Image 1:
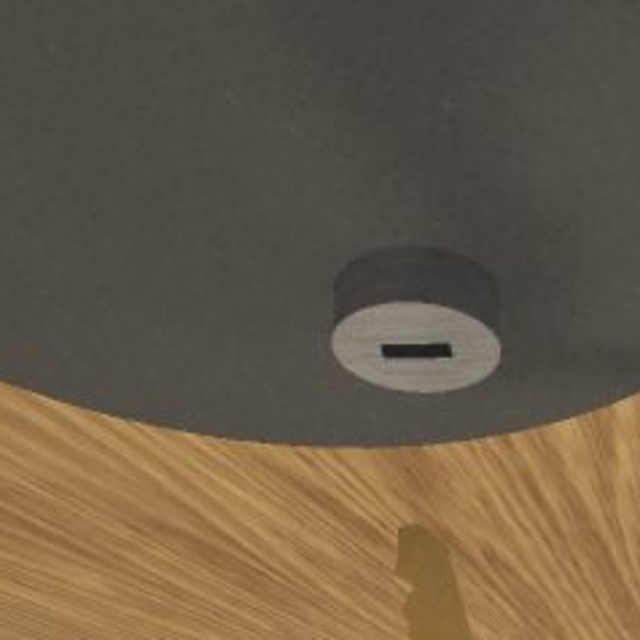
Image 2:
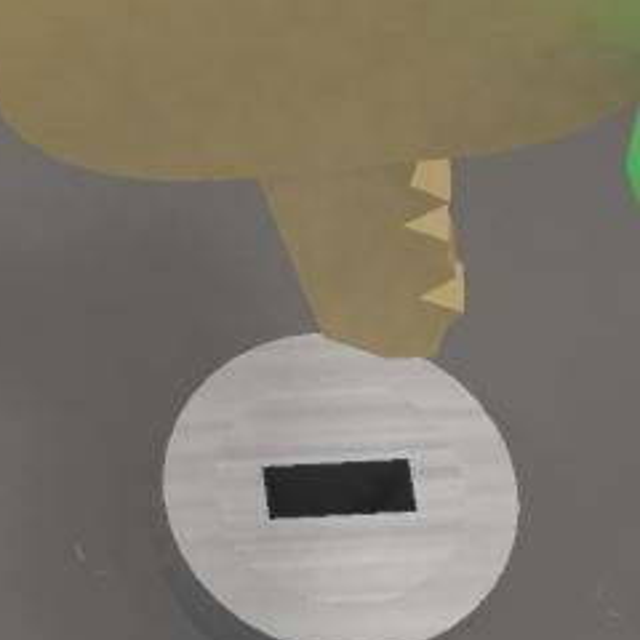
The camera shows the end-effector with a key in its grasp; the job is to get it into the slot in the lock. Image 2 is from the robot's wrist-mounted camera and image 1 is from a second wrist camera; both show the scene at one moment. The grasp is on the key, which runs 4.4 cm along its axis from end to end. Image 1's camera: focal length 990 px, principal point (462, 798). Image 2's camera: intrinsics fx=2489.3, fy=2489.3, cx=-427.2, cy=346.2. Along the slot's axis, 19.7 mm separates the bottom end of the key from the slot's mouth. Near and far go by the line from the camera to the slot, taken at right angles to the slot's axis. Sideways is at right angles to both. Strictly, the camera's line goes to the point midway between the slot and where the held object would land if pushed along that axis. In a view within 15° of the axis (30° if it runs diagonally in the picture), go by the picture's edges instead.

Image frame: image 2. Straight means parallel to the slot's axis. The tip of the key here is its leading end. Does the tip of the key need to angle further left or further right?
Further left
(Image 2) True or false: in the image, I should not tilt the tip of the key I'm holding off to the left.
False
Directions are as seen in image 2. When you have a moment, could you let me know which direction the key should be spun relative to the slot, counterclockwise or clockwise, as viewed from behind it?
Counterclockwise
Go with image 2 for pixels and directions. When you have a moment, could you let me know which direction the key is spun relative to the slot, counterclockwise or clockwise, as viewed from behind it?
Clockwise
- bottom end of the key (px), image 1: (407, 529)
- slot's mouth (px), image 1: (416, 351)
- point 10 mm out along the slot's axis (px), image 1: (412, 440)
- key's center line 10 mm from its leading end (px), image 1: (432, 617)
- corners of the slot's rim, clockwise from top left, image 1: (378, 344), (449, 342), (453, 357), (384, 359)
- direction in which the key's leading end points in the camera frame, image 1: [-0.26, -0.96, 0.10]
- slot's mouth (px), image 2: (338, 489)
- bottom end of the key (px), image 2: (411, 334)
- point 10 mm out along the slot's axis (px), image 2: (371, 416)
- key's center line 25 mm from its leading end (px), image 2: (326, 78)
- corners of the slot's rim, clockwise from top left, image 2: (261, 466), (408, 458), (417, 512), (269, 519)
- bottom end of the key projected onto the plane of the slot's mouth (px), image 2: (341, 489)
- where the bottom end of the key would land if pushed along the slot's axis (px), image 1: (415, 351)
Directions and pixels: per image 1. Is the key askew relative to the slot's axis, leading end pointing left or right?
left
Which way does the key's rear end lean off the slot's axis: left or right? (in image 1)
right
